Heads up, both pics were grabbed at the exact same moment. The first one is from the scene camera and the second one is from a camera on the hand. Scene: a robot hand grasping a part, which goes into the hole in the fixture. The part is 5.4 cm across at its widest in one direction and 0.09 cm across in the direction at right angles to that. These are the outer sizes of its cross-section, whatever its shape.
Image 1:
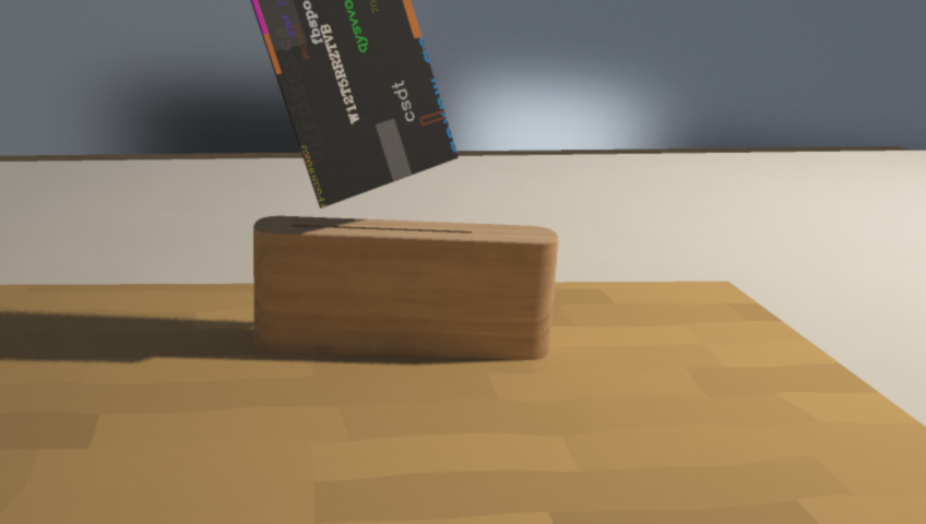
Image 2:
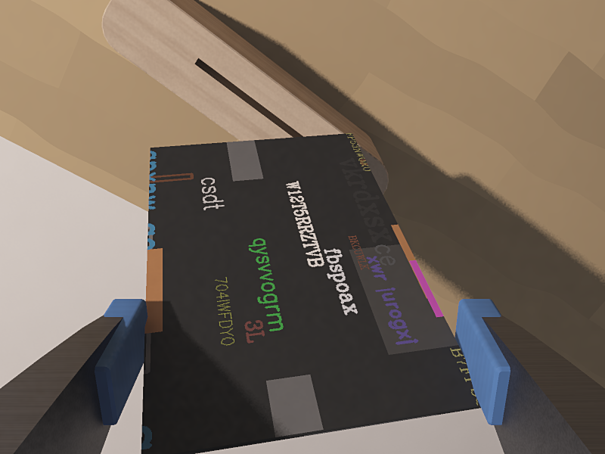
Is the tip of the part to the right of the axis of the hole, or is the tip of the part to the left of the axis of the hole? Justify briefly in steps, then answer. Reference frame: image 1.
Tip at (392, 182), hole at (382, 228)
Gap along the axis ≈ 13.5 mm
Pushed straight in, it lands at (391, 224)
Its miss has a component of 8.9 px to the right
Scale that way ≈ 3.24 px/mm
Offset = 8.9 / 3.24 = 2.7 mm
=> right

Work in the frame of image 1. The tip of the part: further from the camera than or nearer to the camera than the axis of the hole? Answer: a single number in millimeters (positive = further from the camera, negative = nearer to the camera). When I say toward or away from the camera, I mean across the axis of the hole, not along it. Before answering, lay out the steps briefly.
Tip at (392, 182), hole at (382, 228)
Gap along the axis ≈ 13.5 mm
Pushed straight in, it lands at (391, 224)
Its miss has a component of 4.8 px further from the camera
Scale that way ≈ 0.86 px/mm
Offset = 4.8 / 0.86 = 5.6 mm
=> 5.6

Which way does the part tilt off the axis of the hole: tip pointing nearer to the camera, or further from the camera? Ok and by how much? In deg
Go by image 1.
8° nearer

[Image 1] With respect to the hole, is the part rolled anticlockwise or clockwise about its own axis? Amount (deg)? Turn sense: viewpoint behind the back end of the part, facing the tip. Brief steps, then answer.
Across its tip, its midline runs from (324, 207) to (454, 159)
Matched to the hole, that would run from (313, 206) to (472, 157)
So it's rolled about 37° anticlockwise
=> 37° anticlockwise

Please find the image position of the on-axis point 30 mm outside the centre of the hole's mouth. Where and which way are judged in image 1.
(385, 131)

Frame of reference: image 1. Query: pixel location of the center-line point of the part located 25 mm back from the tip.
(367, 103)

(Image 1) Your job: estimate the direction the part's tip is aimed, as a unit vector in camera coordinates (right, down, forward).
[0.29, 0.94, 0.17]

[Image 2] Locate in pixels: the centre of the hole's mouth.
(276, 120)

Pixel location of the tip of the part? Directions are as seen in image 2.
(254, 141)

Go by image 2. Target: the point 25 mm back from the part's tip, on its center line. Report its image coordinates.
(267, 196)

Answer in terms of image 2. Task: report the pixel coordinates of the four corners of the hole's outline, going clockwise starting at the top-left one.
(199, 58), (352, 173), (348, 178), (195, 64)

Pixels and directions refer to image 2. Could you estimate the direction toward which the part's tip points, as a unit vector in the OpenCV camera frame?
[-0.19, -0.63, 0.75]

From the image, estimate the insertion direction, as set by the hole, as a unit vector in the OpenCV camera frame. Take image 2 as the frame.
[0.00, -0.37, 0.93]

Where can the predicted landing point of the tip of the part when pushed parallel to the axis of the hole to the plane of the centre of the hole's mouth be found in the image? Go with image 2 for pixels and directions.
(257, 130)

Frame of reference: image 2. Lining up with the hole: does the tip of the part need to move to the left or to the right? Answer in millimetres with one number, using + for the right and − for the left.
5.5
